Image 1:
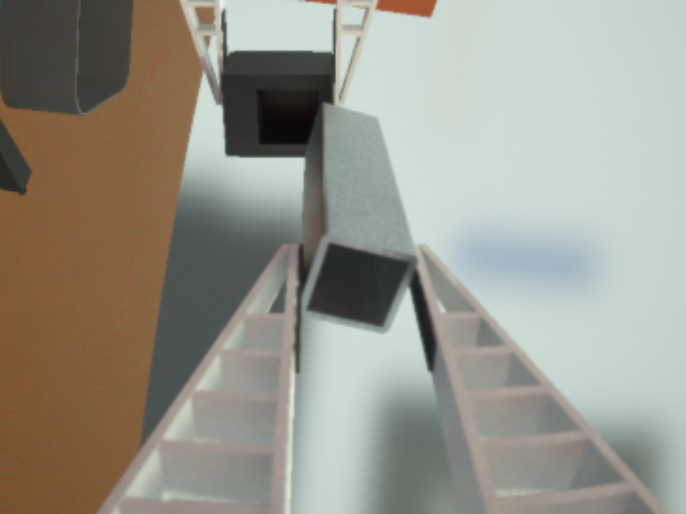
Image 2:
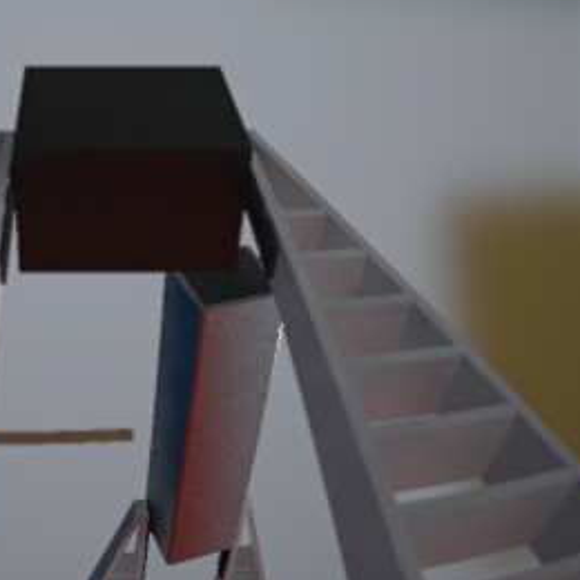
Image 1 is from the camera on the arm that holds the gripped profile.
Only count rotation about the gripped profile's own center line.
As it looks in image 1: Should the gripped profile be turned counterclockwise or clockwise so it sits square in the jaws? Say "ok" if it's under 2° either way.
Counterclockwise
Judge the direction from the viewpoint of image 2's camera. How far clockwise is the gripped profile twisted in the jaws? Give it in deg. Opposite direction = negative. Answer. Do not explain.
-16
